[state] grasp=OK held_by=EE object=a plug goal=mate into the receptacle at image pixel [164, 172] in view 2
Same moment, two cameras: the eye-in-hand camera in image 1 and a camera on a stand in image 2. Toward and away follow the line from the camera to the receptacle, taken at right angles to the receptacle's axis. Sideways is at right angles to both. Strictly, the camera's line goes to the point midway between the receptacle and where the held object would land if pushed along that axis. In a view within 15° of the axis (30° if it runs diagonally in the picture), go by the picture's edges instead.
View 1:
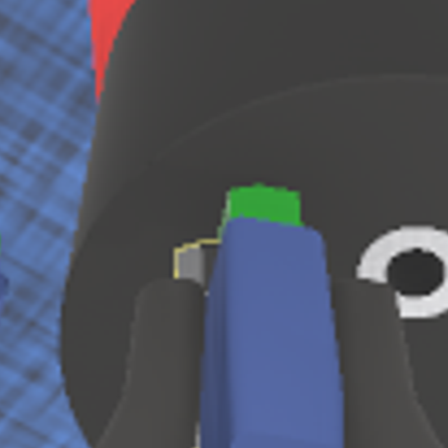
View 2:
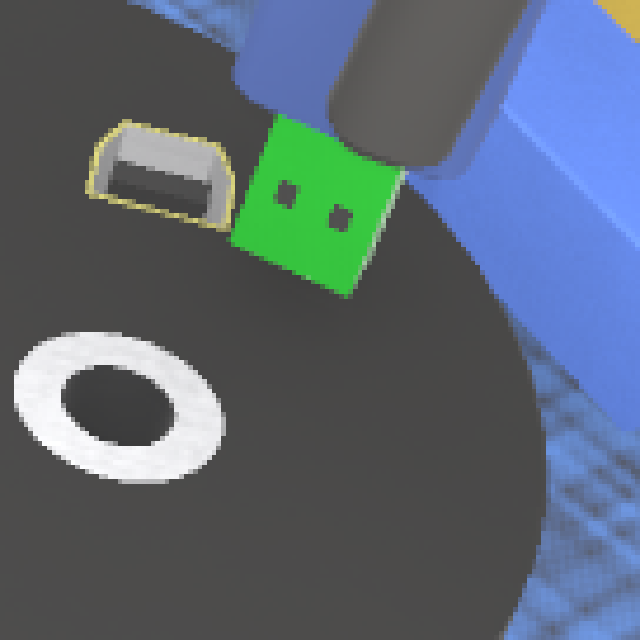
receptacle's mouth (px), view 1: (211, 273)
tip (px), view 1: (257, 215)
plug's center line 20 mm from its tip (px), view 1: (263, 327)
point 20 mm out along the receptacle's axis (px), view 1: (206, 393)
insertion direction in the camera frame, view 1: [0.08, -0.47, 0.88]
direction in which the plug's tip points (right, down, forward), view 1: [0.06, -0.44, 0.90]
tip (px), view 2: (306, 239)
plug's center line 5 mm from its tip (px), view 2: (329, 182)
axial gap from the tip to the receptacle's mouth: 1.8 mm
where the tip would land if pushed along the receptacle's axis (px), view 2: (298, 261)
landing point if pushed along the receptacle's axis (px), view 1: (257, 206)
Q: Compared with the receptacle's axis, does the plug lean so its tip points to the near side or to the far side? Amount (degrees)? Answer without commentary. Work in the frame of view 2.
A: far side, 1 degree
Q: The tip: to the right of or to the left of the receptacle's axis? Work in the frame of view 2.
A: right
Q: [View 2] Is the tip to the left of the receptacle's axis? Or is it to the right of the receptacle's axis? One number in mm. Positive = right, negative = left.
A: 9.7
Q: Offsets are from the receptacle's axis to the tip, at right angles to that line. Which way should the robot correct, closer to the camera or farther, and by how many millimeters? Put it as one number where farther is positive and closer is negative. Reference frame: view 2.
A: +4.6 mm
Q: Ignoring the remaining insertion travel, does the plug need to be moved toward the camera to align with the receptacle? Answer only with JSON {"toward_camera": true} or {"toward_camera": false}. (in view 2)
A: {"toward_camera": false}
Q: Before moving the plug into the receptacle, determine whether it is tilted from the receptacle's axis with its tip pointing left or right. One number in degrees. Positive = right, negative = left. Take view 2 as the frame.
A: -2
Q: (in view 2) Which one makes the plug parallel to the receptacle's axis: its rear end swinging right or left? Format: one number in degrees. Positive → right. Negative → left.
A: -2
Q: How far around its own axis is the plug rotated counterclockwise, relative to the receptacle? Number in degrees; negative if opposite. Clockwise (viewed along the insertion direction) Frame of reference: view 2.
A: -14
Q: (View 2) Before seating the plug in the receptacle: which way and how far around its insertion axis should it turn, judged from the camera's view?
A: counterclockwise 14°
